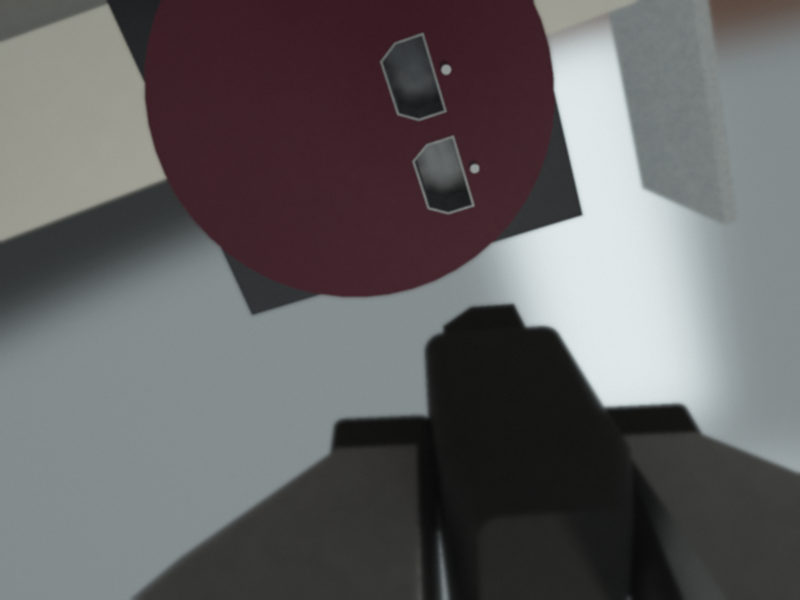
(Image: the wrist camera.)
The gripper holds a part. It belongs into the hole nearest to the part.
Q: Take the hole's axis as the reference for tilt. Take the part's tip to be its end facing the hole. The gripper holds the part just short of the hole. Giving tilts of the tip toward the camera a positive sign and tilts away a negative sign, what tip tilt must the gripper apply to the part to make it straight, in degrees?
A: +5°
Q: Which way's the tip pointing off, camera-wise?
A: Away from the camera.
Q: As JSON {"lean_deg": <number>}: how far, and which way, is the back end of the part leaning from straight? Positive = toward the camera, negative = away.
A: {"lean_deg": 5}
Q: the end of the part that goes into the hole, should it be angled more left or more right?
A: right
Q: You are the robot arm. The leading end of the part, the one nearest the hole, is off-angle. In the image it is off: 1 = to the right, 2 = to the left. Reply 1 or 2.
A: 2
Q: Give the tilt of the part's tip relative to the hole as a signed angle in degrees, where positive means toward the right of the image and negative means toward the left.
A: -3°
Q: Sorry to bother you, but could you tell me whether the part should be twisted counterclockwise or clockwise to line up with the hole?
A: Counterclockwise
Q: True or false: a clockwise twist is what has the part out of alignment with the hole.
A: True
